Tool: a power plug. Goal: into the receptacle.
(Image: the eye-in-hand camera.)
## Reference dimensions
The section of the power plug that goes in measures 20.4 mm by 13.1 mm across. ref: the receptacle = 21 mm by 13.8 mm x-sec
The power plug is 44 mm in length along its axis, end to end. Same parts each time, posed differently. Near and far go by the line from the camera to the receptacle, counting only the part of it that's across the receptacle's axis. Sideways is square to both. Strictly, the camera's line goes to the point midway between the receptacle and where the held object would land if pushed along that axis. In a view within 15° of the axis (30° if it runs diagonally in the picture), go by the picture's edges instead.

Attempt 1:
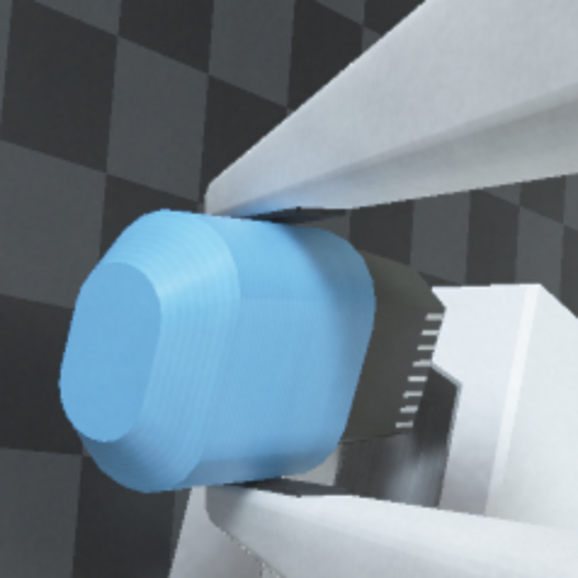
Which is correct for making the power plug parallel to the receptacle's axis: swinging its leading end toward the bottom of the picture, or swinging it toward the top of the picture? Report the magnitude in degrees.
Down, 18.5 degrees
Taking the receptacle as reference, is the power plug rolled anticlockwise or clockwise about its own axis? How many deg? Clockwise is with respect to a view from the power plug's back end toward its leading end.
Clockwise, 18.0 degrees
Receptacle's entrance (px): (395, 443)
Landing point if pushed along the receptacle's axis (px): (430, 387)

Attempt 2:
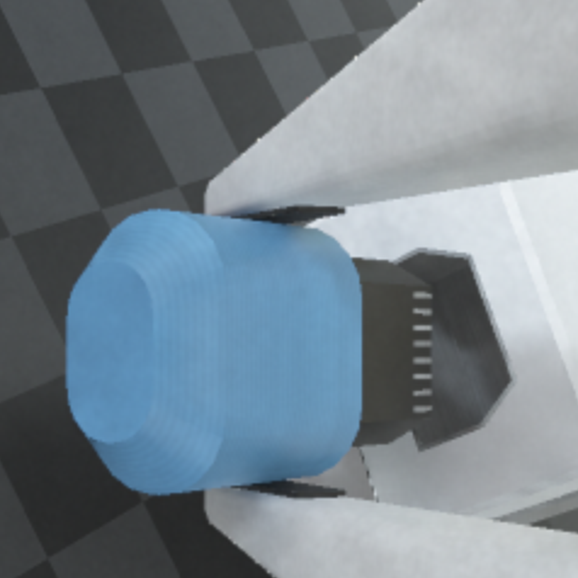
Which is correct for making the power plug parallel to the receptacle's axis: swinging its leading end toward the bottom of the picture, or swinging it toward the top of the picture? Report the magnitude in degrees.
Up, 1.7 degrees
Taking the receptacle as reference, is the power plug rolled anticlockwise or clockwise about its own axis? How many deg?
Clockwise, 21.1 degrees
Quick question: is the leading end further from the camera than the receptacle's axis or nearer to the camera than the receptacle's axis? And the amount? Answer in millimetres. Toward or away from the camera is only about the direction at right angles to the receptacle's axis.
Further, 2.9 mm
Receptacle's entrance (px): (439, 341)
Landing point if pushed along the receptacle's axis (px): (418, 350)

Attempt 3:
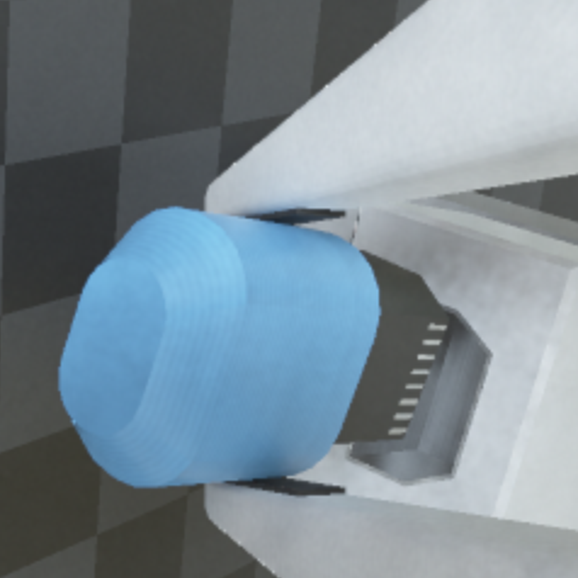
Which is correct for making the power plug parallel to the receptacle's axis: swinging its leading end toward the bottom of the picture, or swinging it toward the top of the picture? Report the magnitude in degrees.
Up, 0.9 degrees
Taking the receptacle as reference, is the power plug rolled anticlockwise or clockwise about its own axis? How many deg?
Clockwise, 4.2 degrees
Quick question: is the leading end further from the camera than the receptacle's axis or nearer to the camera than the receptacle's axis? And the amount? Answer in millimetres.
Nearer, 1.3 mm
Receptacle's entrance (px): (420, 395)
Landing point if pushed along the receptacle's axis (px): (429, 356)

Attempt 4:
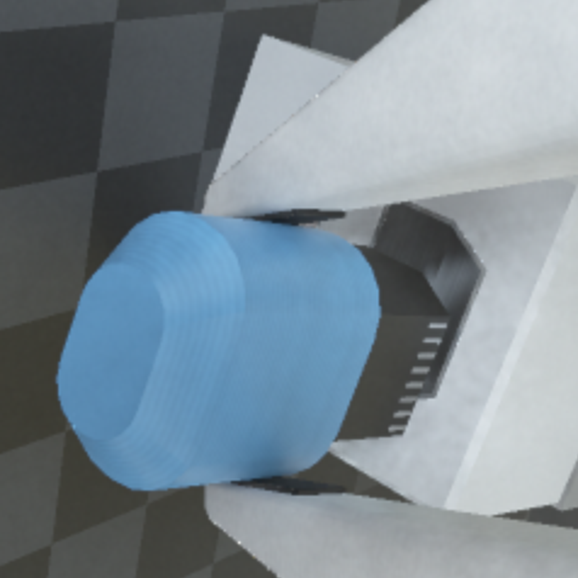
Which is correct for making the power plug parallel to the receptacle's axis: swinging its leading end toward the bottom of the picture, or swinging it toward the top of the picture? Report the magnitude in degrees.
0.0 degrees
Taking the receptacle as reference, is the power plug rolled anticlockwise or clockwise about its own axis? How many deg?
Clockwise, 0.3 degrees
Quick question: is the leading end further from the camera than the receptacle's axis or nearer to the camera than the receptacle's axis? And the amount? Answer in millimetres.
Further, 1.8 mm
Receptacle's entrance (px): (406, 308)
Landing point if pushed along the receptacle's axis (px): (391, 352)

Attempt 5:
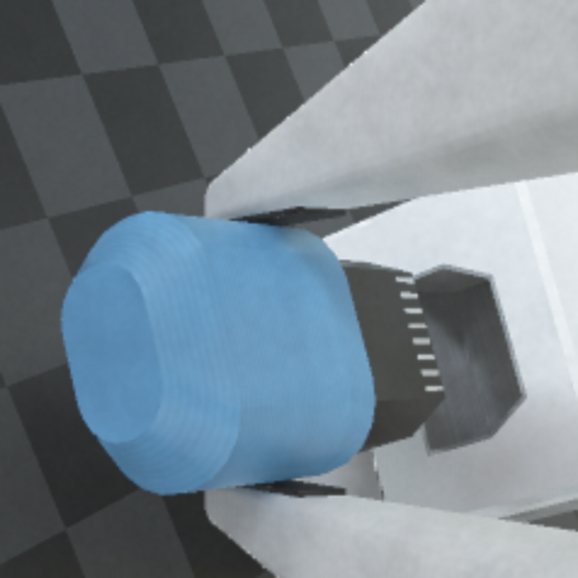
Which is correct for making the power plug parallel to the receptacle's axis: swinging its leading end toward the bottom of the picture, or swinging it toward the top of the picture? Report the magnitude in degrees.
Down, 0.1 degrees
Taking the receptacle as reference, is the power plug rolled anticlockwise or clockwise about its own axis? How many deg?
0.0 degrees
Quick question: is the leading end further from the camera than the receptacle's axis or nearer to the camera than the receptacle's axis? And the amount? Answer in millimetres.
Nearer, 0.2 mm
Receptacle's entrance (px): (456, 353)
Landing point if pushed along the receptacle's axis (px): (457, 351)

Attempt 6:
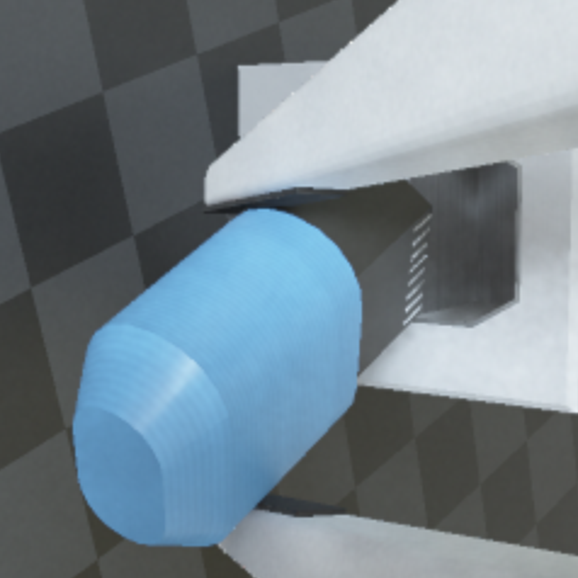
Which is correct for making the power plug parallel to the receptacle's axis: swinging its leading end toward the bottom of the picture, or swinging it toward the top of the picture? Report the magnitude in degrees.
Down, 23.4 degrees
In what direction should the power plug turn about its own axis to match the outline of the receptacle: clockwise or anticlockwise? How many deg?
Anticlockwise, 19.5 degrees
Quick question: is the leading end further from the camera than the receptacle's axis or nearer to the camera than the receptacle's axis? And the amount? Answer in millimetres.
Further, 2.9 mm
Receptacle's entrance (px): (461, 231)
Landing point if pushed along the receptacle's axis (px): (439, 228)
